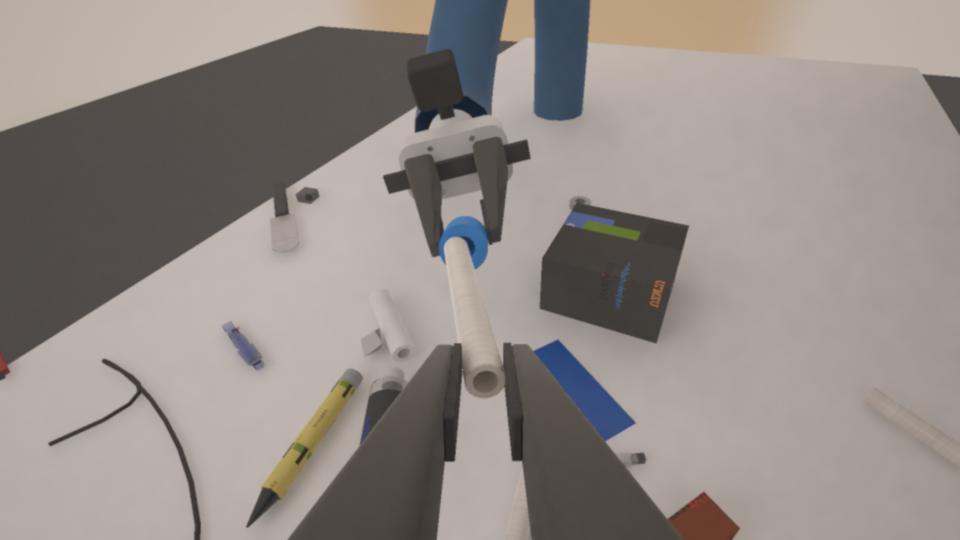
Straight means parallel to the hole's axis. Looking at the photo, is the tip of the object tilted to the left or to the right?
To the left.
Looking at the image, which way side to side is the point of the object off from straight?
Left
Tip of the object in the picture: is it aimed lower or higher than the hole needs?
higher
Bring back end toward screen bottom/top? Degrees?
Toward screen top, 8°
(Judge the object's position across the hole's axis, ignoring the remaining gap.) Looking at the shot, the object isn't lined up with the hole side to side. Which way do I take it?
Right
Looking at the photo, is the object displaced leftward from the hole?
Yes
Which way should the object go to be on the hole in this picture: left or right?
right
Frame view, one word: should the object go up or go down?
down
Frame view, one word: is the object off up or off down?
up
